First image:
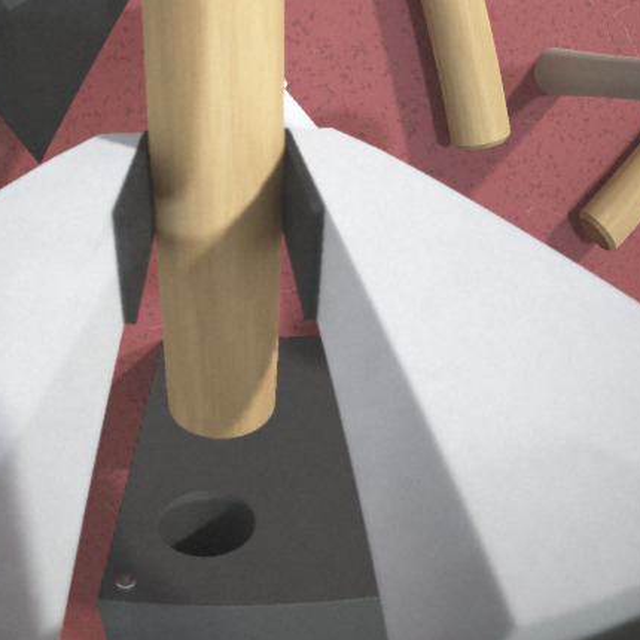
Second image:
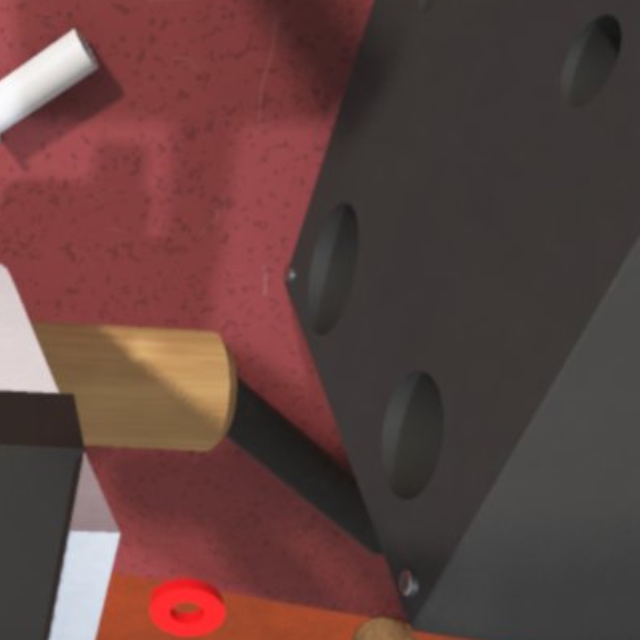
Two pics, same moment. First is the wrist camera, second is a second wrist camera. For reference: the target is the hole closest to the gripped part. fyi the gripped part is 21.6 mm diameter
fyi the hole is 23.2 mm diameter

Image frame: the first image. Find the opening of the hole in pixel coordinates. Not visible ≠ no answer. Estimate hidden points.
(206, 522)
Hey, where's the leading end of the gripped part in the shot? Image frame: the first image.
(221, 407)
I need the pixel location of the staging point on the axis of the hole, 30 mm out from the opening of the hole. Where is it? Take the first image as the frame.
(202, 425)
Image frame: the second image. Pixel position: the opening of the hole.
(410, 434)
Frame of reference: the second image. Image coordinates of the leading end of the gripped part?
(218, 391)
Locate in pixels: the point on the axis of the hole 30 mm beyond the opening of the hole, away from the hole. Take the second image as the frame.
(239, 412)
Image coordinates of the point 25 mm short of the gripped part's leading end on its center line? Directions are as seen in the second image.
(80, 384)
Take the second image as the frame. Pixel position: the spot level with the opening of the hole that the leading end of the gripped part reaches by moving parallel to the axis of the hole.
(419, 417)
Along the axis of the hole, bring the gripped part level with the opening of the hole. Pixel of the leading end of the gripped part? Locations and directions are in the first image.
(224, 522)
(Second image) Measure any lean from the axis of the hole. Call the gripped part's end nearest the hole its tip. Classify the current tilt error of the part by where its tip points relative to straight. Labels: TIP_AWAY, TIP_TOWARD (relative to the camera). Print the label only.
TIP_AWAY
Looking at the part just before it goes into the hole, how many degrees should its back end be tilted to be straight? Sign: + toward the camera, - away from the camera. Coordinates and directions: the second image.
-8°
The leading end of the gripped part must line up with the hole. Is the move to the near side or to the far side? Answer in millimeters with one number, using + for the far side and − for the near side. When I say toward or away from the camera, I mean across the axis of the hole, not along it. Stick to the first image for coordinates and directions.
1
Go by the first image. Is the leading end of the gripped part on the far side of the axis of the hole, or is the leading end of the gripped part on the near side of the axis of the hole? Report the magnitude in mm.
Near side, 1 mm
